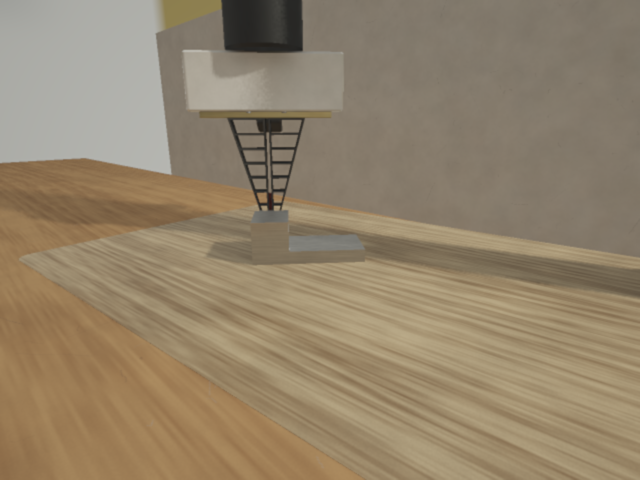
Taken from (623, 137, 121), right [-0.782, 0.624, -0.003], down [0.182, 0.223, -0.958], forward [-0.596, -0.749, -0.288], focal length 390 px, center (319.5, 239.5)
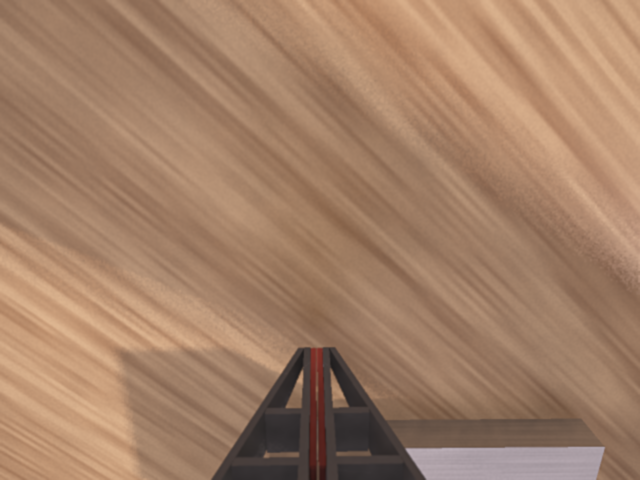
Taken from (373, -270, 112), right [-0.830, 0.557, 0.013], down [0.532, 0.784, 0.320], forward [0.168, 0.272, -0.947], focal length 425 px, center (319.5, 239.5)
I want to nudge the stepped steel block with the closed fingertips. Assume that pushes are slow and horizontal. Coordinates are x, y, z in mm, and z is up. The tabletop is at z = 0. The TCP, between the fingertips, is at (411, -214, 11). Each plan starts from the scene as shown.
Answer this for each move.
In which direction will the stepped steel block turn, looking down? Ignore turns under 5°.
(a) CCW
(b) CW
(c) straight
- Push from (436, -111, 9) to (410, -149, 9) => a
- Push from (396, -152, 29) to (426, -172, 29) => a
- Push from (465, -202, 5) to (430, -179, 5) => b
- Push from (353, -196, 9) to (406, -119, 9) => b
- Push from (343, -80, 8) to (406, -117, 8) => b
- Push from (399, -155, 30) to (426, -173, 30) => a
